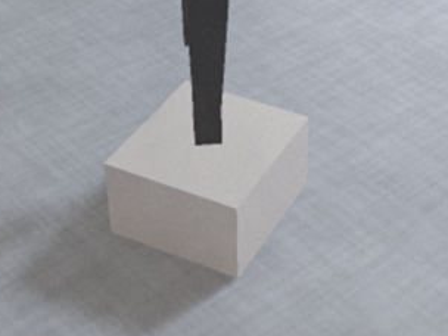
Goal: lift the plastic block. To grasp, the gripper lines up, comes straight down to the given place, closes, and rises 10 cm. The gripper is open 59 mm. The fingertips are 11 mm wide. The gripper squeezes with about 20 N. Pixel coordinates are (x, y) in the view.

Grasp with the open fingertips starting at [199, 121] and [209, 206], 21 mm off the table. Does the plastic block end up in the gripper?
No.
